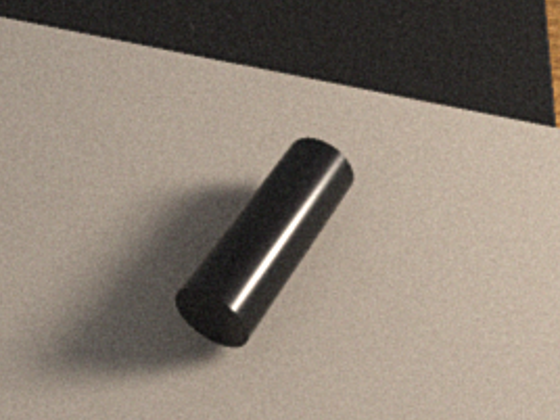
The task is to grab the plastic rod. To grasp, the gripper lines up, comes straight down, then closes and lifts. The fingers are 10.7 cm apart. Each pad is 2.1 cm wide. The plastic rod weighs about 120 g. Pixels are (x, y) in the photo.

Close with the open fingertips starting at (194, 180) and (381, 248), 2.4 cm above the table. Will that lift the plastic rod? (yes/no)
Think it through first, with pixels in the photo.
Way in: clear.
The fingers overlap it by 1.5 cm from their tips.
Width at the pads: 3.7 cm
Once gripped, the pads press on it about 15° from head-on.
Weight: about 120 g
Center of mass: (270, 236), 1.3 cm horizontally from the middle of where it's gripped
The pads can hold that.
Answer: yes
